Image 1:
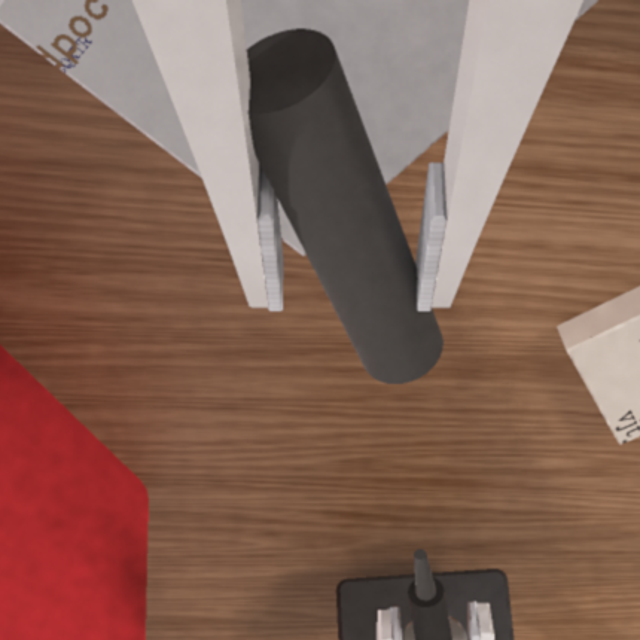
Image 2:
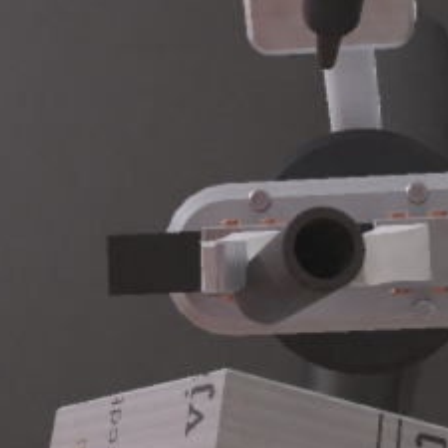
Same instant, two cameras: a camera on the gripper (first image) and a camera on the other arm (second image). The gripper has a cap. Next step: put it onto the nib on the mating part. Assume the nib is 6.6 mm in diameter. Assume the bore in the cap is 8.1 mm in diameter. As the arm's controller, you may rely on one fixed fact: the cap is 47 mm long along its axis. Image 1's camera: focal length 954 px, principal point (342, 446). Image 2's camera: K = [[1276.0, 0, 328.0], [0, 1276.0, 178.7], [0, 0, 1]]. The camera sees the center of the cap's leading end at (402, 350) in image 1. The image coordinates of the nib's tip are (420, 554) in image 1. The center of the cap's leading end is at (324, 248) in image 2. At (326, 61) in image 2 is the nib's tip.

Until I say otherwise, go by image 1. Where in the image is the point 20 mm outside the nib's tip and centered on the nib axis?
(407, 475)

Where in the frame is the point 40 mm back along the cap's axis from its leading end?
(302, 123)

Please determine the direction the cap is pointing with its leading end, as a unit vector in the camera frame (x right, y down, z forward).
[0.30, 0.48, 0.82]

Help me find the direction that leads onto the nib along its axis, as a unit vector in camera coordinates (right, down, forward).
[0.15, 0.64, 0.76]

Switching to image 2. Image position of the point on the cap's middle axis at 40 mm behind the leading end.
(273, 285)

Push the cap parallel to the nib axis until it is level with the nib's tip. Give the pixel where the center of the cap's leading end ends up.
(339, 144)

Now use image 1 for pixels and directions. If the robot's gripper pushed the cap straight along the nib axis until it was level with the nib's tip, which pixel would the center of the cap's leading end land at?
(424, 503)

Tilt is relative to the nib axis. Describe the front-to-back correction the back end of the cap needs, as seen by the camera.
Leaning away from the camera

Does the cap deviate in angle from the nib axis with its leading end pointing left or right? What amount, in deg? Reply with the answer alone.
Right, 9.7°

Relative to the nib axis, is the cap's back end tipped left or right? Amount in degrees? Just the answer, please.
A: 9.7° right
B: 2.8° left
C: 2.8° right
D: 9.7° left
D

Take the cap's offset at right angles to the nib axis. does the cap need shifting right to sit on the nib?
no

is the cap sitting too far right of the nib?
yes

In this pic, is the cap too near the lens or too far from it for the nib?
Too far

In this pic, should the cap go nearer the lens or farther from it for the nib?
Nearer

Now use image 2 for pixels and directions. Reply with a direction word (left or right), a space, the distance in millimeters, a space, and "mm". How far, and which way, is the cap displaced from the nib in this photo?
right 2.4 mm

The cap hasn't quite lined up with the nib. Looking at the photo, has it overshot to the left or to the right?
It has overshot to the right.
